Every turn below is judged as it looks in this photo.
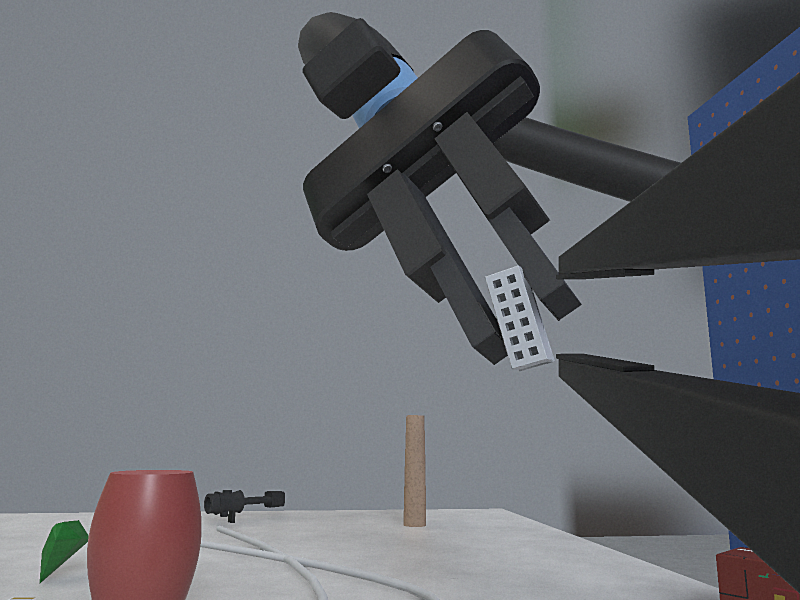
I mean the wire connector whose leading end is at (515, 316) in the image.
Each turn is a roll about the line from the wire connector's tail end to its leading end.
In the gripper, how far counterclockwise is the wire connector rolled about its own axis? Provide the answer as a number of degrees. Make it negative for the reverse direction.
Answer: -18

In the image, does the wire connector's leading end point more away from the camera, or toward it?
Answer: Toward
